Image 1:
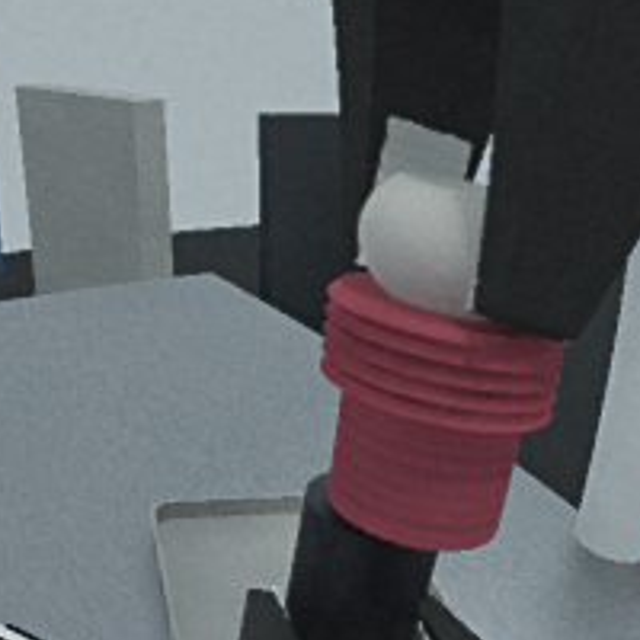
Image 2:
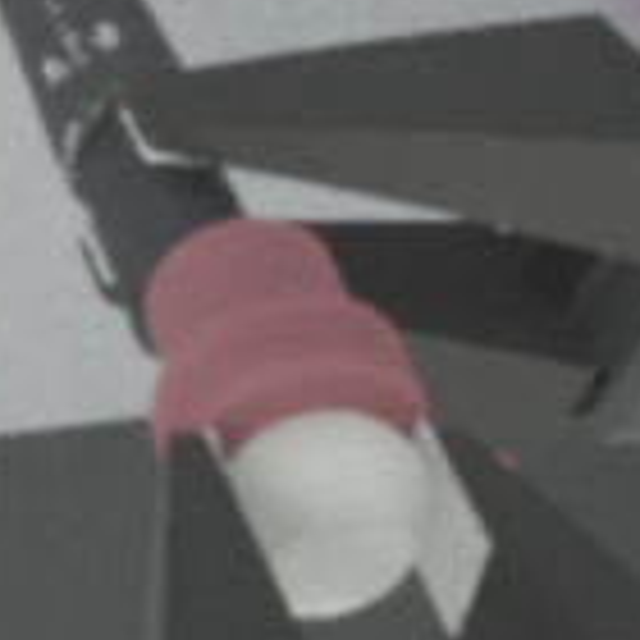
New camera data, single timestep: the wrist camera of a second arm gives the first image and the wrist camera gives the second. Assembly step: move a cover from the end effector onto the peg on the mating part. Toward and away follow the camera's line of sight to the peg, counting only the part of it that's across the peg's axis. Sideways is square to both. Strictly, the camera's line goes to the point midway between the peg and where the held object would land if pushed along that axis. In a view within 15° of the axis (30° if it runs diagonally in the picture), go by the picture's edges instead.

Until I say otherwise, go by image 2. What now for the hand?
Tilt the cover's rear end 2.0 deg right, pivoting on its leading end. Shift the cover 0.006 m left and 0.002 m to the far side. Then slide it straight on.

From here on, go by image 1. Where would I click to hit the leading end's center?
[413, 507]

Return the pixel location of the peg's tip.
[376, 504]

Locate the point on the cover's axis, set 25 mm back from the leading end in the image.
[440, 362]

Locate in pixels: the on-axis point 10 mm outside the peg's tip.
[388, 450]

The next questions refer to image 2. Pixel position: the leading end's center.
[239, 292]

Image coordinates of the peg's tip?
[207, 310]

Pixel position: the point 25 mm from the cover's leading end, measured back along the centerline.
[284, 411]

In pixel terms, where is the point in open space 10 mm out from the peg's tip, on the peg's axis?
[225, 354]

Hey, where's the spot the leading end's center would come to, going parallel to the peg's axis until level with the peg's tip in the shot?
[236, 286]

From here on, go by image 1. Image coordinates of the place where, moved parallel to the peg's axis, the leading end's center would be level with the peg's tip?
[411, 514]
